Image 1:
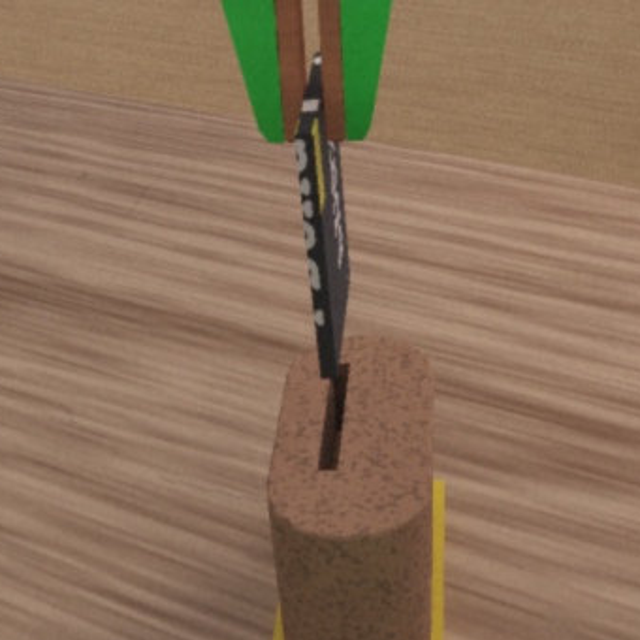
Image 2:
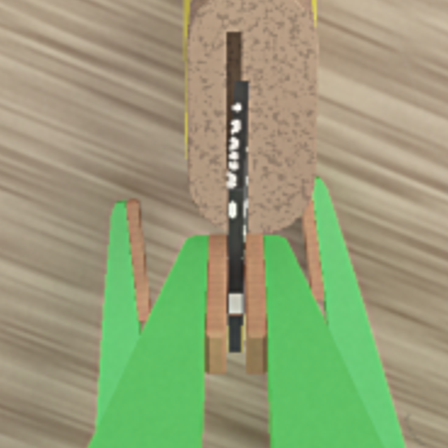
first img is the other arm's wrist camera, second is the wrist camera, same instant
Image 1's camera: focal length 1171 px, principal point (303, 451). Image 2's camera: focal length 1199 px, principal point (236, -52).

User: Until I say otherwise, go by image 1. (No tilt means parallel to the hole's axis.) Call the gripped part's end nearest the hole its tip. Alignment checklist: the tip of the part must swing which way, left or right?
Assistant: left
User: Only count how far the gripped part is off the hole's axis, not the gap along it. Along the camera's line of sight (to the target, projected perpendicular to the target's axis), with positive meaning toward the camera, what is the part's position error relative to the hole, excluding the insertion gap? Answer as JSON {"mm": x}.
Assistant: {"mm": 1}
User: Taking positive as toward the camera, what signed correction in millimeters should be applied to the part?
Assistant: -1 mm
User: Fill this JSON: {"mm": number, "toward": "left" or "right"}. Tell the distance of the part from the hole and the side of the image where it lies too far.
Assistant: {"mm": 1, "toward": "right"}
